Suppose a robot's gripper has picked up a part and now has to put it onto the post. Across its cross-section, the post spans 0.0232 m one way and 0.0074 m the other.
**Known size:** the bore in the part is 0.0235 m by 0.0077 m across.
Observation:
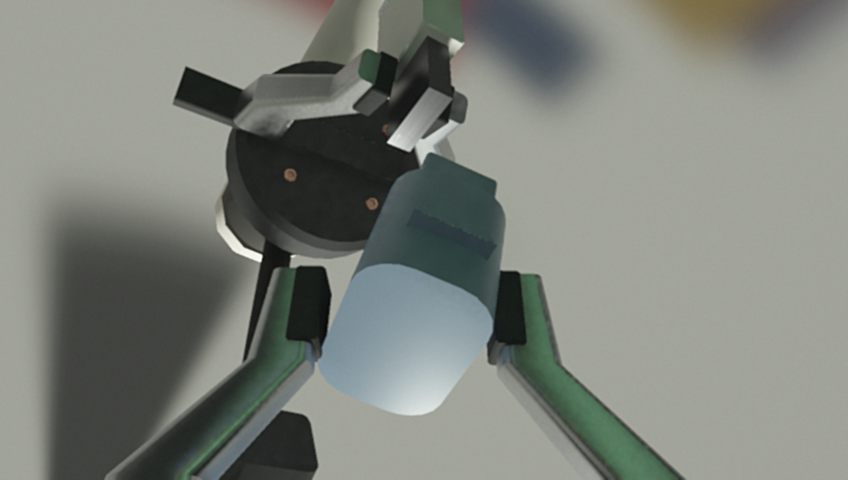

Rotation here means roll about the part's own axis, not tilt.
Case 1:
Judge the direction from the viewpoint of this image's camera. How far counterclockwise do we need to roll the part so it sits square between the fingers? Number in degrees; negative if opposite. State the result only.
19

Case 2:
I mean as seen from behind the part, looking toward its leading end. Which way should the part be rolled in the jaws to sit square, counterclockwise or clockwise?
counterclockwise
